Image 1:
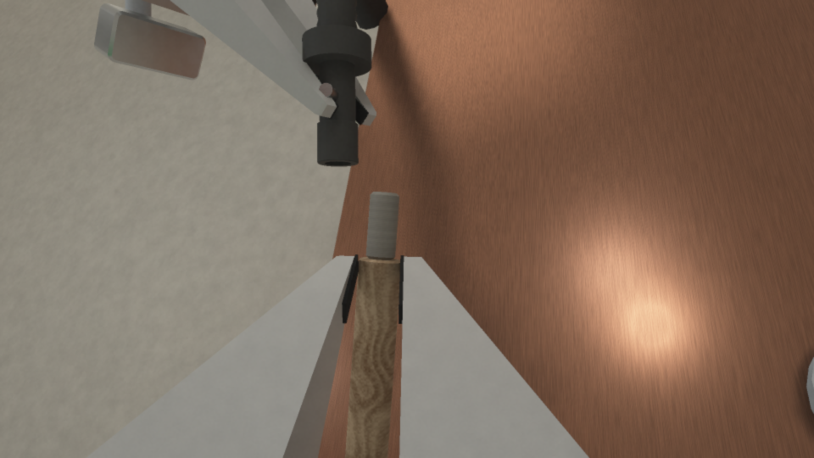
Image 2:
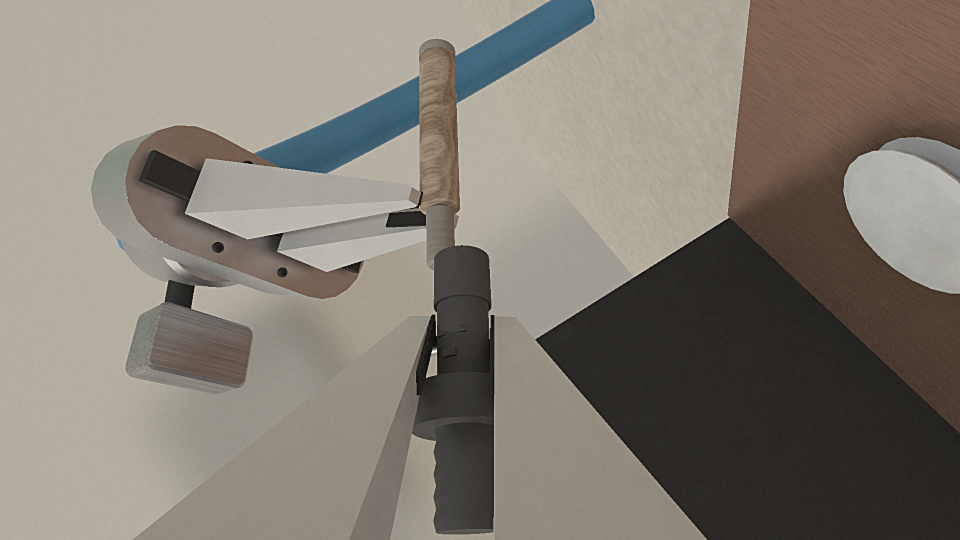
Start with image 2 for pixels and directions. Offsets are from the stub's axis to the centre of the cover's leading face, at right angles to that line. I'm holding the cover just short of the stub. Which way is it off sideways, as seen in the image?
Right.

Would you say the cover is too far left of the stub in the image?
No

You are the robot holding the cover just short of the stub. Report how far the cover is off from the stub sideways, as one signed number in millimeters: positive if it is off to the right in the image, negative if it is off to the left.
+6.3 mm

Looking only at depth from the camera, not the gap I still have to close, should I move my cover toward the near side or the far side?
Toward the far side.

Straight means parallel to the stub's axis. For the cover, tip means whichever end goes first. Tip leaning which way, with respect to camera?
Away from the camera.
